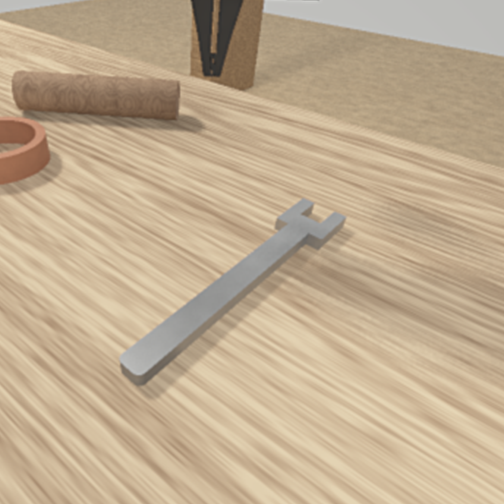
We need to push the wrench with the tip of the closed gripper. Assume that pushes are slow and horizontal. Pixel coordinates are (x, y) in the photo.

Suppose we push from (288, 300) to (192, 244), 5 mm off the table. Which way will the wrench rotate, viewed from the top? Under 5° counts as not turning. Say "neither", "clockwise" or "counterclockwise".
clockwise

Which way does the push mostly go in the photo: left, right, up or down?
left
